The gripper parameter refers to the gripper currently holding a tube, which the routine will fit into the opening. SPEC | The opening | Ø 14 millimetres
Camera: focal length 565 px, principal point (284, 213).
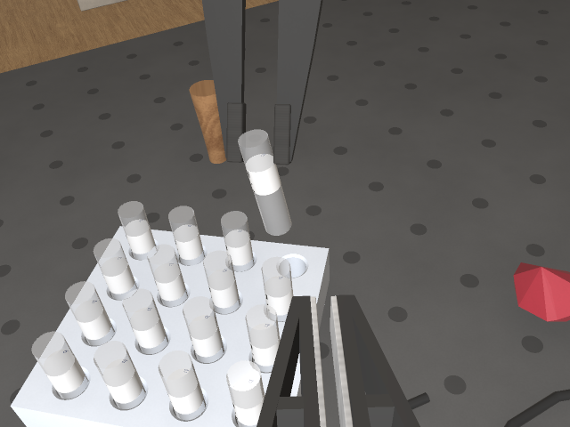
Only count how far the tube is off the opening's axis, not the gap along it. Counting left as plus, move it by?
-5 mm
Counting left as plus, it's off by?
5 mm
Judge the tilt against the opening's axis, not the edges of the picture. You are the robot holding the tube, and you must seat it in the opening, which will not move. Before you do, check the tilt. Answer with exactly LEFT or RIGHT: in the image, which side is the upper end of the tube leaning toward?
LEFT
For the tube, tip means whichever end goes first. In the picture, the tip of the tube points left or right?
right
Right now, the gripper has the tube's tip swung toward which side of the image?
Right
